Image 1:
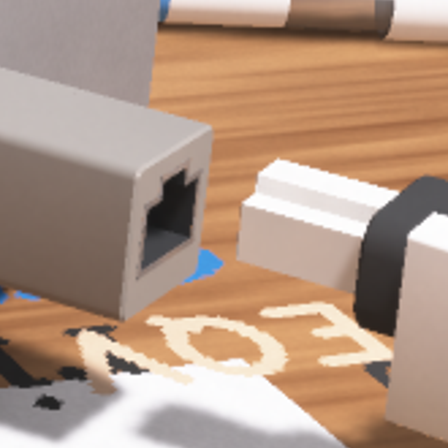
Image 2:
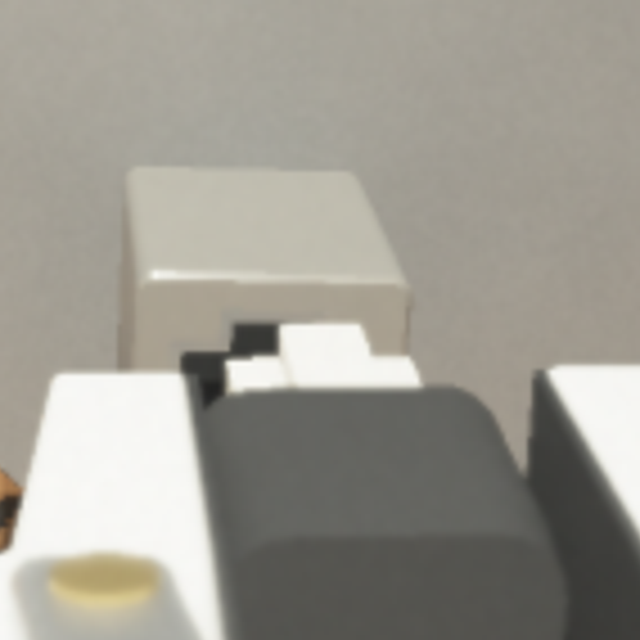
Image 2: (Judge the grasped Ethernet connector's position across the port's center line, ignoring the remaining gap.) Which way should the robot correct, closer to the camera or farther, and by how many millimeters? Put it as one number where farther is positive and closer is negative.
+2.4 mm
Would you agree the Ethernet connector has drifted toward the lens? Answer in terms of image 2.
Yes
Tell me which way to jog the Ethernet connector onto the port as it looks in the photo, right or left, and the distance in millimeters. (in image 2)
Left, 3.0 millimeters
